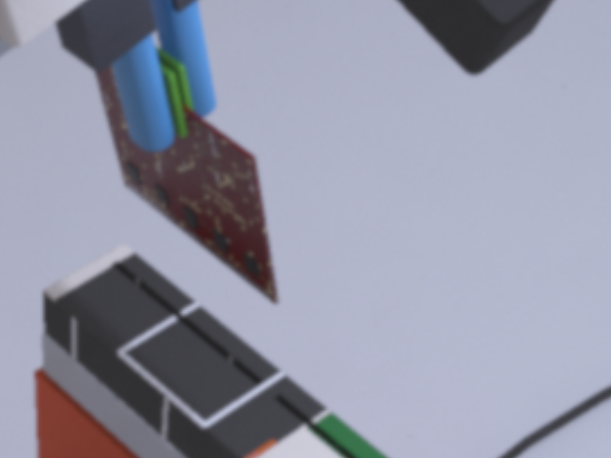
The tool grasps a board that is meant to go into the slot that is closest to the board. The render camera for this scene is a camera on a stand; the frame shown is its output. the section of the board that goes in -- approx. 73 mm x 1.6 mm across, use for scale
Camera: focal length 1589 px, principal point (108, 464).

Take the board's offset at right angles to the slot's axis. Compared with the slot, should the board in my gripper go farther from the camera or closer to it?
It should go farther from the camera.
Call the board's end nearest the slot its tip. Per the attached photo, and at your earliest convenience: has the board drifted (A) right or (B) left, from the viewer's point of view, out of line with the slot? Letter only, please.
A
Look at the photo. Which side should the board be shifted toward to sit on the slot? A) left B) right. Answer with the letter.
A
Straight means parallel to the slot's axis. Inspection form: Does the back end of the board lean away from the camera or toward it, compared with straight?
The back end leans 8° toward the camera.
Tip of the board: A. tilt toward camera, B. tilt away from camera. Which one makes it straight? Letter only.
A
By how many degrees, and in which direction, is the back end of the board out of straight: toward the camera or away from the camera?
8°, toward the camera
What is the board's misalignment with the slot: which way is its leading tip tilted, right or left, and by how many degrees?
Right, 11 degrees
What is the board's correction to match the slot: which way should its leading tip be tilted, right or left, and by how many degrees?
Left, 11 degrees
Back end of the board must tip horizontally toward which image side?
Right
